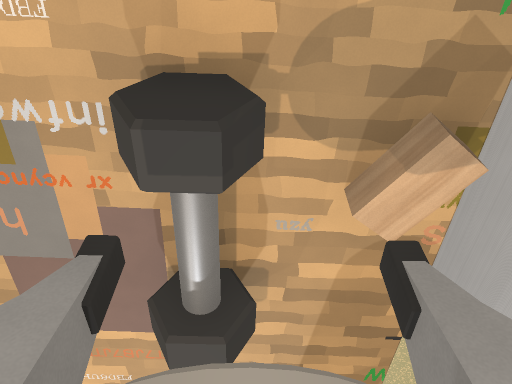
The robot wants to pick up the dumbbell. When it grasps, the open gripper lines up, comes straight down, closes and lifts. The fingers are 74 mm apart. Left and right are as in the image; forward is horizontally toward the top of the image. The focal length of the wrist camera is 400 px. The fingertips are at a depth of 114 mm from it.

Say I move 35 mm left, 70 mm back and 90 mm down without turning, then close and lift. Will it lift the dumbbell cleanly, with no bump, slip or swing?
Yes.

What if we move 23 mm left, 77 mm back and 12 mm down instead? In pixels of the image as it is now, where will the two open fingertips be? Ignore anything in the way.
(112, 363) and (287, 366)

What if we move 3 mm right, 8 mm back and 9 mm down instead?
(146, 247) and (380, 251)
